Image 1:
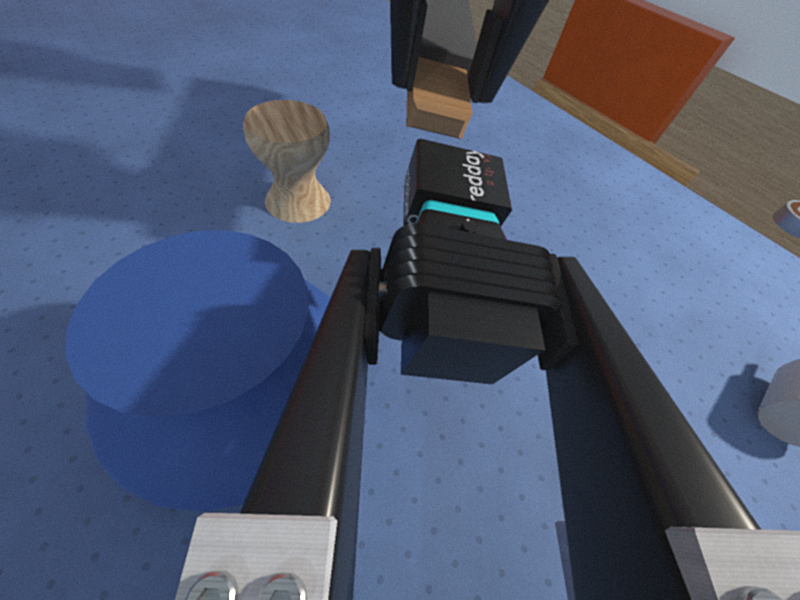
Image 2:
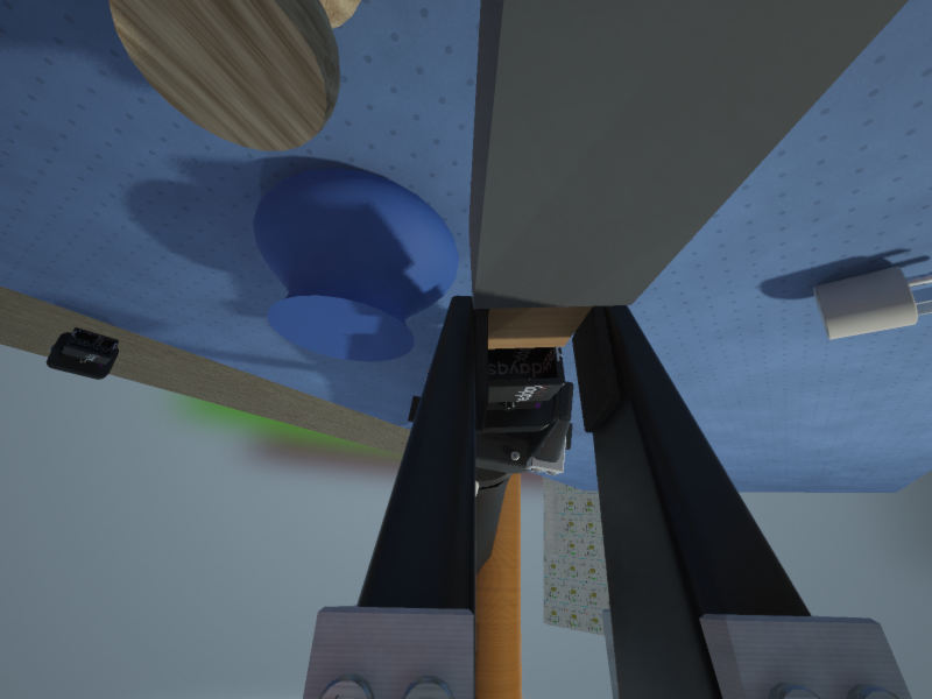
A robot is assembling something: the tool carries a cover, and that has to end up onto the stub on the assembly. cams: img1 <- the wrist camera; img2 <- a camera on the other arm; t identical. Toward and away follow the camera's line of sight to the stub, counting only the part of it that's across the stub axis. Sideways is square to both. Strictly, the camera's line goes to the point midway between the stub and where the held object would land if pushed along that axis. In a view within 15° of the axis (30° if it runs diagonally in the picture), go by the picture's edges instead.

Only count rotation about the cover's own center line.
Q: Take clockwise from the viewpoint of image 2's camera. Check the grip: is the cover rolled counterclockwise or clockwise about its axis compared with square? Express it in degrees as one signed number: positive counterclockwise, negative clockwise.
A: 12.1
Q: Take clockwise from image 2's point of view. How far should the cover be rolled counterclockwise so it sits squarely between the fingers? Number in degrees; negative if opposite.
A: -12.1
